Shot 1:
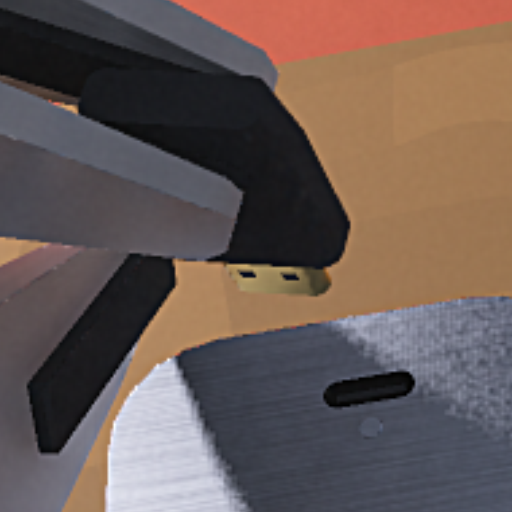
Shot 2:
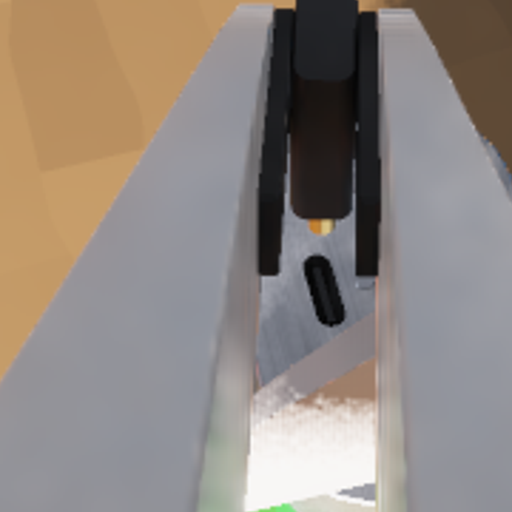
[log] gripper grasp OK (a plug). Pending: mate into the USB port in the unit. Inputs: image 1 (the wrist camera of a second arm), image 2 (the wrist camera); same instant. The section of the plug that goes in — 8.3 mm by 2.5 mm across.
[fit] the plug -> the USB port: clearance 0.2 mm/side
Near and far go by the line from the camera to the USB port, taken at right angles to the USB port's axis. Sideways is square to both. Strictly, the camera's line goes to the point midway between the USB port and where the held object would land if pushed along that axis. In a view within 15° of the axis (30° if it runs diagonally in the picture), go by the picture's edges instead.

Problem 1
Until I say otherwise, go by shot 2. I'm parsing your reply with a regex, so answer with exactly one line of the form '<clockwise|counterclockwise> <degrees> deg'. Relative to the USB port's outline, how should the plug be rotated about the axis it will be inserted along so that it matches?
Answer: counterclockwise 15 deg
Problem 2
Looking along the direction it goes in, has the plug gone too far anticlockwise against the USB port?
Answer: No
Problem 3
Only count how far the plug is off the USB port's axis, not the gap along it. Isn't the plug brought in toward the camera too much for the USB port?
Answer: Yes
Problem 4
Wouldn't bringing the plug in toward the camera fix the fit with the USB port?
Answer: No
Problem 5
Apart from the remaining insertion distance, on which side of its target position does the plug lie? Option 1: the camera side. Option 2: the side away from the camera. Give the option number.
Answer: 1
